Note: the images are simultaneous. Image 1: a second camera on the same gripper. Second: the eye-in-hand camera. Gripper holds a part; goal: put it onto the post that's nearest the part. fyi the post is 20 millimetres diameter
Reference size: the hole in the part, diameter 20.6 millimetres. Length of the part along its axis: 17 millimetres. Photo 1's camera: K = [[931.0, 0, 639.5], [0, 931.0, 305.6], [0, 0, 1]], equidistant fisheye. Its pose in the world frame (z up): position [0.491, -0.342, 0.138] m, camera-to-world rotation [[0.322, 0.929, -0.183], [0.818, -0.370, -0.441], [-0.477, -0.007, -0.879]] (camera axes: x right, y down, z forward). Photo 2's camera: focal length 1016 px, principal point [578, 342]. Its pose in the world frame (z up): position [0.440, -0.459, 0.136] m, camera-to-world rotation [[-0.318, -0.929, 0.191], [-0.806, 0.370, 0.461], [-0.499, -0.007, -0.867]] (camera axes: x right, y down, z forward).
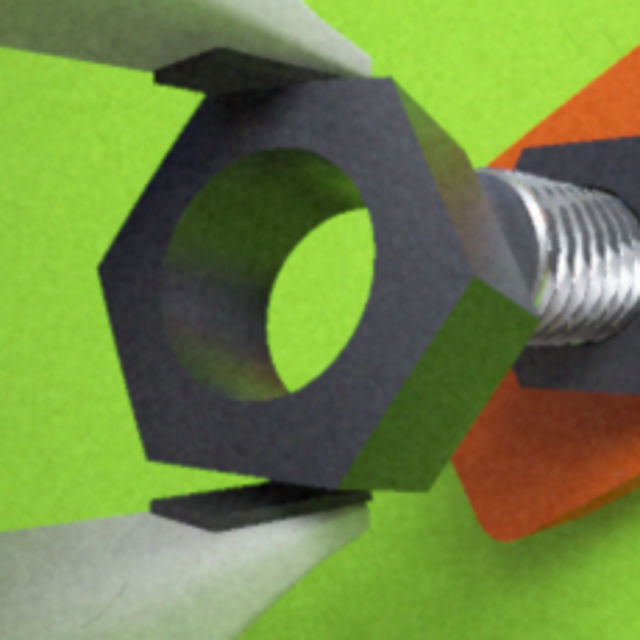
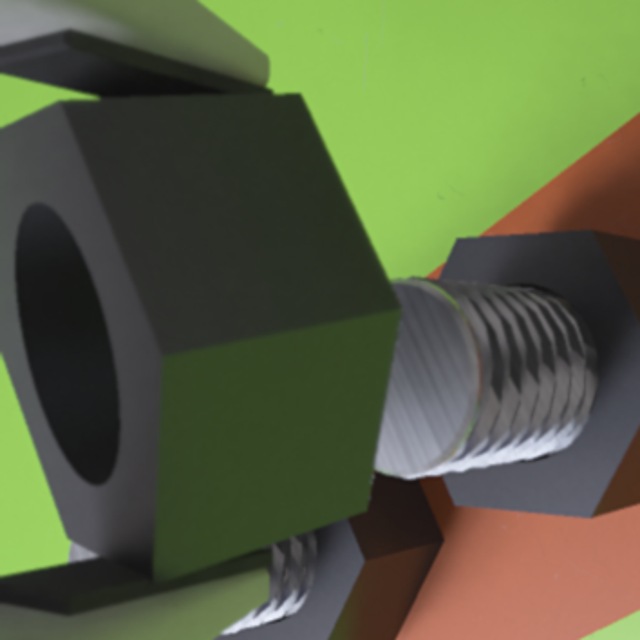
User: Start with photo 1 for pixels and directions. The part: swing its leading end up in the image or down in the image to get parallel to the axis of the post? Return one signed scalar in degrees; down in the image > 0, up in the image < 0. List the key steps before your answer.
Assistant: Leading end at [357, 313]
10 mm back along its center line: [304, 290]
If it were straight, that would be at [276, 312]
The difference has a component of 24.4 px up in the image
At about 11.67 px/mm, that's 24.4 / 11.67 = 2.1 mm
Its tail end leans asin(2.1 / 10) = 12° that way, so its leading end points down in the image
Final answer: -12

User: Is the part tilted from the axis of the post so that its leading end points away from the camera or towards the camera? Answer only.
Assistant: away

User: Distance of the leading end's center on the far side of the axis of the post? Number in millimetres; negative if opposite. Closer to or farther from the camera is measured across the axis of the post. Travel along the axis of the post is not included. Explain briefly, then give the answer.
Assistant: Photo 1: leading end at [357, 313], post at [470, 256]
Photo 2: leading end at [281, 307], post at [394, 376]
Let g be the gap along the axis, d the offset away from photo 1's camera, and s the offset downward in photo 1
s ≈ 6.2 mm
In photo 1 it looks 10.3 mm out along the axis: 0.63 g + 0.78 d - 0.04 s = 10.3
In photo 2 it looks 9.1 mm out along the axis: 0.65 g - 0.76 d - 0.07 s = 9.1
Solving: g = 15.7 mm, d = 0.9 mm
Final answer: 0.9
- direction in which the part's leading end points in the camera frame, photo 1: [0.19, 0.20, 0.96]
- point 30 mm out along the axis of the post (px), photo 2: [117, 386]
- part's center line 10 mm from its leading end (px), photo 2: [160, 329]
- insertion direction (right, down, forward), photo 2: [0.50, 0.01, 0.87]
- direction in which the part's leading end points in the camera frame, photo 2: [0.72, -0.19, 0.67]
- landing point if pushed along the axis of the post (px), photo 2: [404, 313]
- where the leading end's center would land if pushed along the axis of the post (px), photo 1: [462, 313]

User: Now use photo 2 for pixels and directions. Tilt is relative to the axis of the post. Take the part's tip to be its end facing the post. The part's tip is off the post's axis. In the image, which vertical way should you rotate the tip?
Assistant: Down

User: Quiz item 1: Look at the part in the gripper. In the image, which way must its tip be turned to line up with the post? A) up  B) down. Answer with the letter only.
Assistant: B
